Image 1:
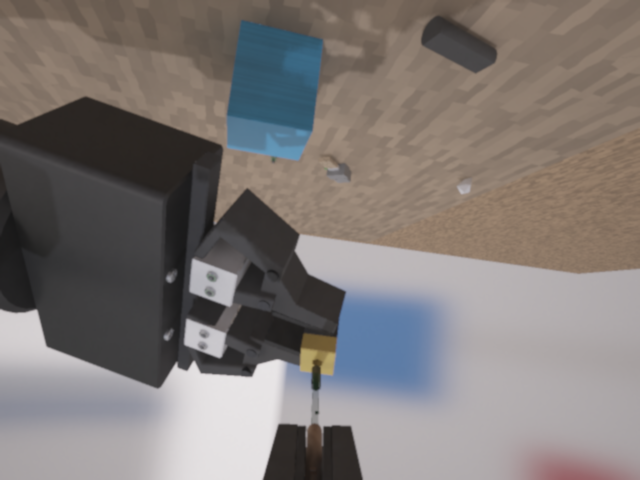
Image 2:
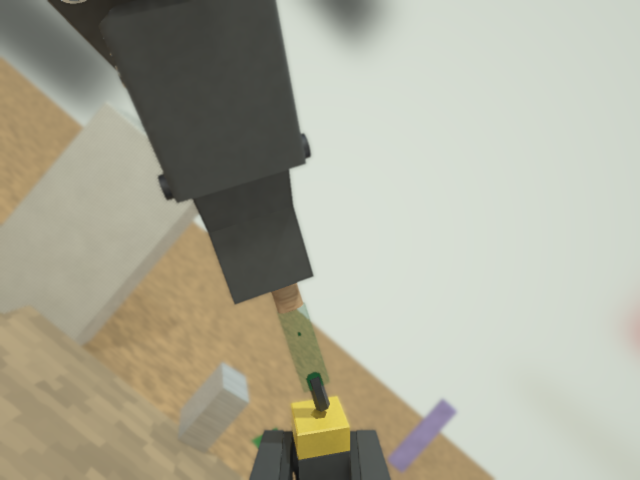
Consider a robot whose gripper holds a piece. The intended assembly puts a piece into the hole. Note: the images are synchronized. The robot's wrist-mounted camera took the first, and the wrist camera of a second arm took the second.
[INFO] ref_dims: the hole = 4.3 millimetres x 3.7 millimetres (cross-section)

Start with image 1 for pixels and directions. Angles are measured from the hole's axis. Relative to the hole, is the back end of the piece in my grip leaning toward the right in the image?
Yes

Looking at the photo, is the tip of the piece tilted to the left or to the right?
To the left.

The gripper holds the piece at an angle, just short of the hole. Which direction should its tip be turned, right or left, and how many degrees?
Right, 4 degrees

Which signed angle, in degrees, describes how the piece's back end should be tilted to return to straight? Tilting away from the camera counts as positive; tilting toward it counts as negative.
+14°

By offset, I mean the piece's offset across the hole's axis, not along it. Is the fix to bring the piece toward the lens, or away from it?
Toward the lens, 1 mm.
